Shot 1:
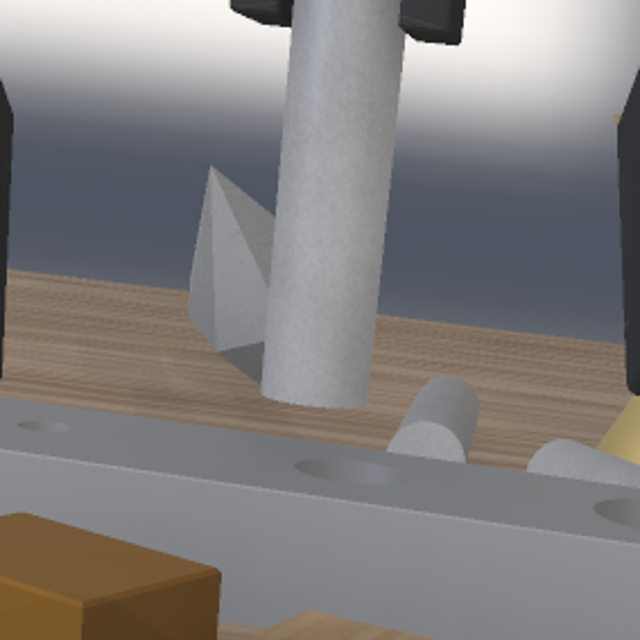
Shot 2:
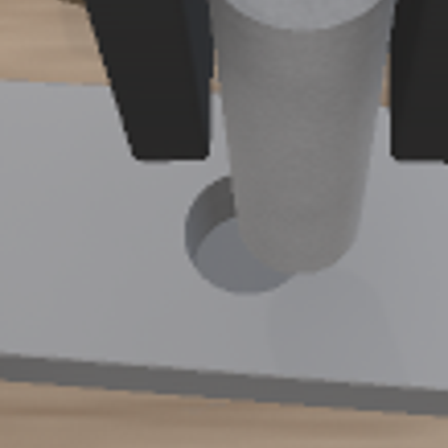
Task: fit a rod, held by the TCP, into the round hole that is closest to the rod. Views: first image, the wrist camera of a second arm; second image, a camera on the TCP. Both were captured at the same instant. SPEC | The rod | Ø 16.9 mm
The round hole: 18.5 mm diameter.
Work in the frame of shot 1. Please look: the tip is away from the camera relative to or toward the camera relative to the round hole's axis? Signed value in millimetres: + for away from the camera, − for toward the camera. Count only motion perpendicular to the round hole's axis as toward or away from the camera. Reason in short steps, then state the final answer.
Shot 1: tip at [313, 397], round hole at [351, 471]
Shot 2: tip at [298, 214], round hole at [248, 232]
Let g be the gap along the axis, d the offset away from shot 1's camera, and s the offset to the right in shot 1
s ≈ -7.1 mm
In shot 1 it looks 10.9 mm out along the axis: 0.98 g + 0.2 d = 10.9
In shot 2 it looks 1.7 mm out along the axis: 0.3 g - 0.95 d - 0.01 s = 1.7
Solving: g = 10.8 mm, d = 1.7 mm
Answer: +1.7

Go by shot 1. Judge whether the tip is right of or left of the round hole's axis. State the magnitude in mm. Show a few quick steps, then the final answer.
Tip at [313, 397], round hole at [351, 471]
Gap along the axis ≈ 10.8 mm
Pushed straight in, it lands at [307, 464]
Its miss has a component of 44.4 px left
Scale that way ≈ 6.24 px/mm
Offset = 44.4 / 6.24 = 7.1 mm
Answer: 7.1 mm left
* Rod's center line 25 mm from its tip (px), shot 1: [329, 236]
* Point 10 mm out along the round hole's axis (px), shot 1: [357, 409]
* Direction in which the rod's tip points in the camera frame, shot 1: [-0.11, 0.95, 0.31]
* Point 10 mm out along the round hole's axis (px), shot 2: [245, 210]
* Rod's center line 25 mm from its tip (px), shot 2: [299, 148]
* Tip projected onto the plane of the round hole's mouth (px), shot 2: [298, 238]
